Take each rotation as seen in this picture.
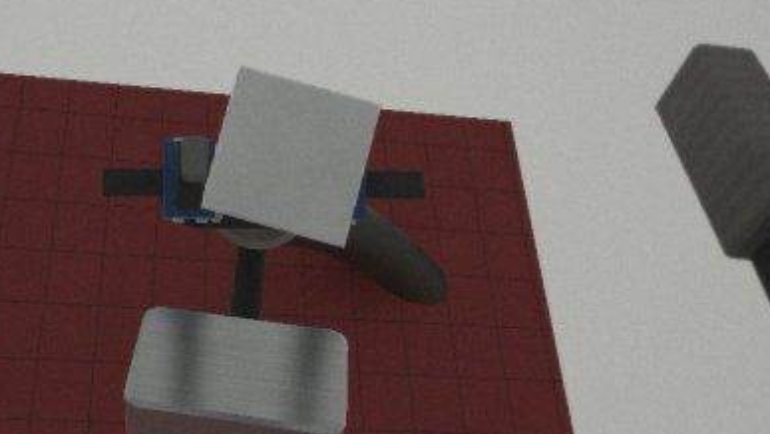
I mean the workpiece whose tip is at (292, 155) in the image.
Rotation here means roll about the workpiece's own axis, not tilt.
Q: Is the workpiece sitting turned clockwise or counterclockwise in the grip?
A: Clockwise
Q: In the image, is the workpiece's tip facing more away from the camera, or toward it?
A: Toward
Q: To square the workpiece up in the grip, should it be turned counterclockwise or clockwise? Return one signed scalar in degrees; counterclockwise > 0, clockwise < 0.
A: 15
